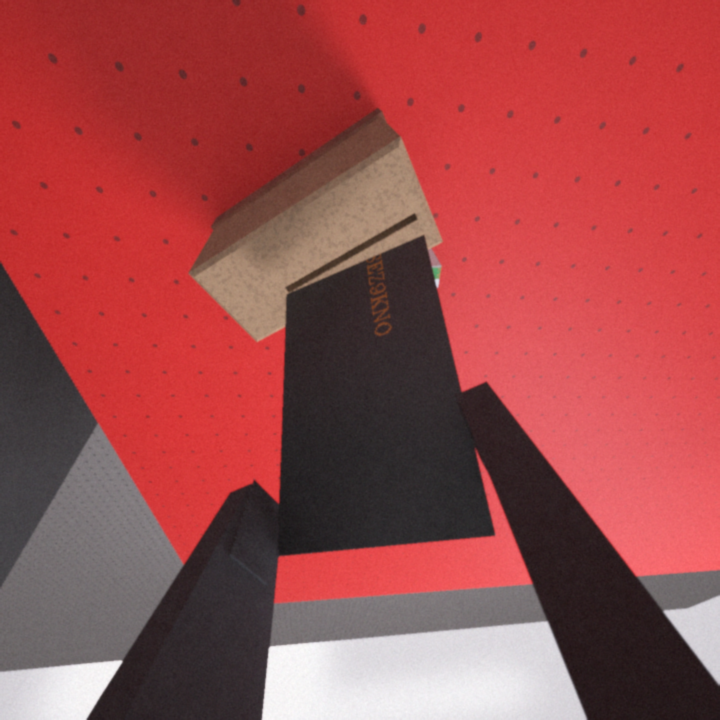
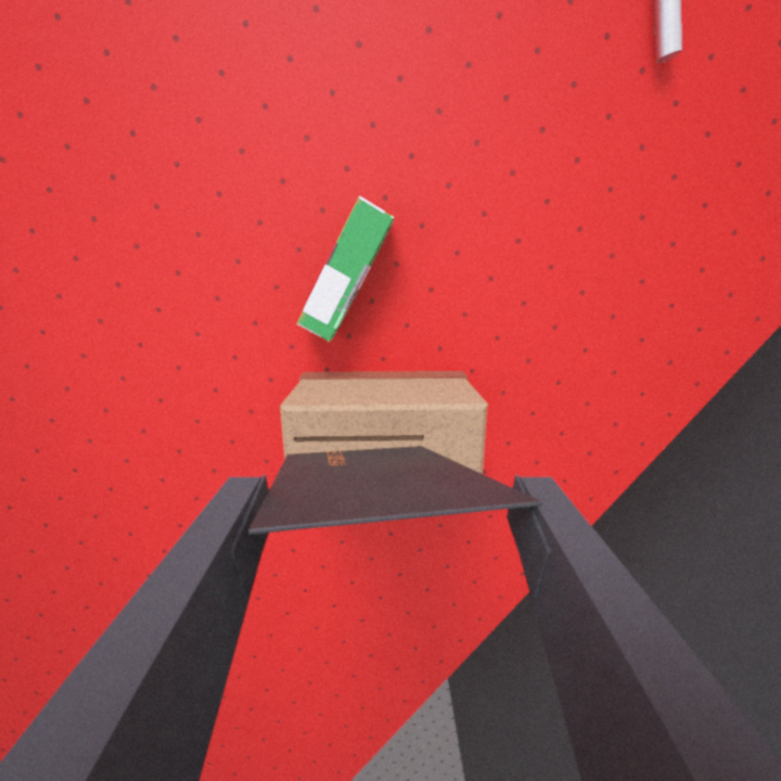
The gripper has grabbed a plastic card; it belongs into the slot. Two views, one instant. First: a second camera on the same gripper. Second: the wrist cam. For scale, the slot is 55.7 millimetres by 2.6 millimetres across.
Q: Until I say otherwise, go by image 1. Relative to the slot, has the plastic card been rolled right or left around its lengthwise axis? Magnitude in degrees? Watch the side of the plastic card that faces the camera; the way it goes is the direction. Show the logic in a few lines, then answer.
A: Across its tip, its midline runs from (290, 293) to (420, 236)
Matched to the slot, that would run from (290, 293) to (420, 236)
So it's rolled about 0°
Answer: 0°

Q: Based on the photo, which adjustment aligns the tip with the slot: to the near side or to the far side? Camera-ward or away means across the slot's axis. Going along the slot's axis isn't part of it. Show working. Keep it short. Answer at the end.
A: Image 1: tip at (350, 267), slot at (347, 255)
Image 2: tip at (356, 450), slot at (359, 438)
Let g be the gap along the axis, d the offset away from image 1's camera, and s the offset to the right in image 1
s ≈ 0.2 mm
In image 1 it looks 4.0 mm out along the axis: 0.42 g + 0.91 d = 4.0
In image 2 it looks 4.8 mm out along the axis: 0.39 g - 0.89 d - 0.21 s = 4.8
Solving: g = 10.9 mm, d = -0.6 mm
Answer: Far side

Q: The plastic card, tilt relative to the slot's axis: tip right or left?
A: Right

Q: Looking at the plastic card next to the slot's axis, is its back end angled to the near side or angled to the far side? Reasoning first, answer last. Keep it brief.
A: If it were straight, the plastic card would be seen about 27° from end-on
It's seen about 46° from end-on
Its back end leans 46 - 27 = 19° to the far side, so its tip points to the near side
Answer: Far side
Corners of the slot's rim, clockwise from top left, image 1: (284, 287), (415, 212), (417, 219), (288, 292)
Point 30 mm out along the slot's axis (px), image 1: (354, 297)
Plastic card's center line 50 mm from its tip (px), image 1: (361, 400)
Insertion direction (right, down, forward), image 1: [-0.09, -0.66, 0.75]
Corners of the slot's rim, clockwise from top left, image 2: (293, 436), (423, 435), (423, 440), (294, 442)
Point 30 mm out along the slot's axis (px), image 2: (354, 472)
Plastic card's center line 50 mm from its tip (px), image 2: (375, 476)
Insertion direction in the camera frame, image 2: [-0.02, -0.27, 0.96]
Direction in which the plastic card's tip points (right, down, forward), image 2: [-0.19, 0.02, 0.98]
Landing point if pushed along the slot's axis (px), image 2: (358, 440)
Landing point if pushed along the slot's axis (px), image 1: (348, 253)
